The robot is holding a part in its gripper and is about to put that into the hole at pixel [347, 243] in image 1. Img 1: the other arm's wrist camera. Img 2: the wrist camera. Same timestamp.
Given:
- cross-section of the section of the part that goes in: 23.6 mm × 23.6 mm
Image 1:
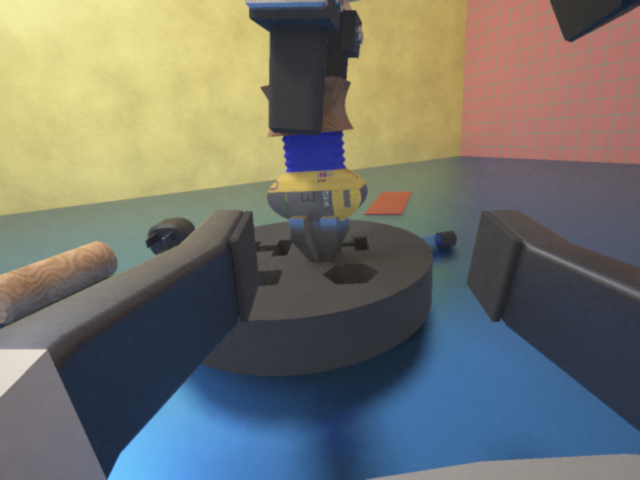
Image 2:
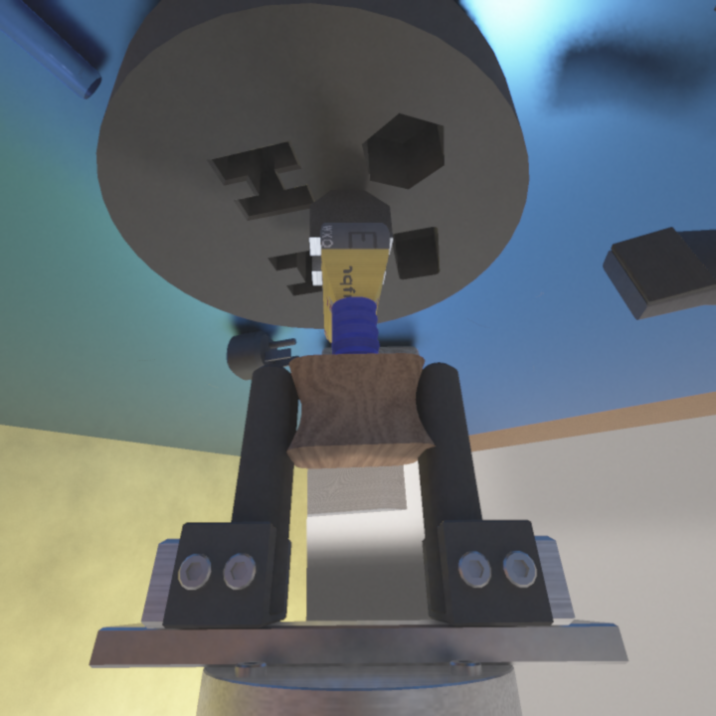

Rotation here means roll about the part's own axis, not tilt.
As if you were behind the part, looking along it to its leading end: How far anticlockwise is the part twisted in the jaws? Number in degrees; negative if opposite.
-3.3

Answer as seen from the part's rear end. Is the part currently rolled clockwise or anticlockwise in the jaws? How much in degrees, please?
Clockwise, 3.3°
